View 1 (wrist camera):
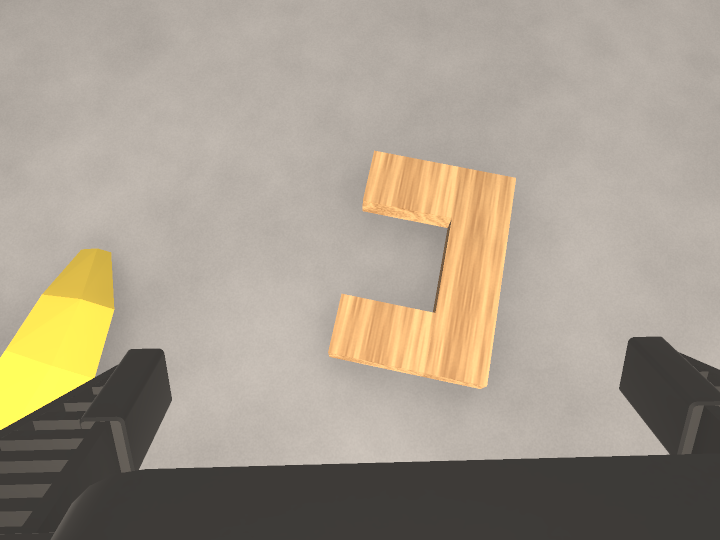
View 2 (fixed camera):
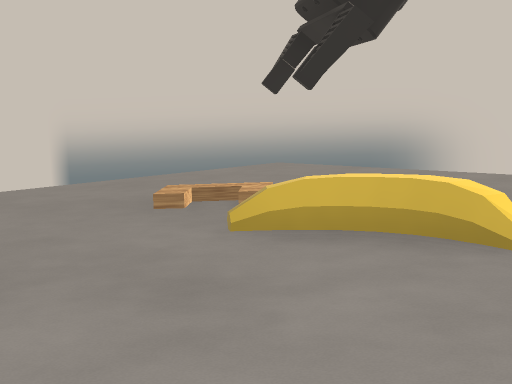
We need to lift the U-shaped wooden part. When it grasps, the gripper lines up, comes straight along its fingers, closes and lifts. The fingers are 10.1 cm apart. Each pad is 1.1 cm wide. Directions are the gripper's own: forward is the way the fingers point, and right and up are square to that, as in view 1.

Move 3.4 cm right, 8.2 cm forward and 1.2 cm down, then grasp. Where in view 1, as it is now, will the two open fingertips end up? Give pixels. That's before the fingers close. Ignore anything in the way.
[333, 275] and [607, 269]

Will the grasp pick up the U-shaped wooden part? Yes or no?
Yes
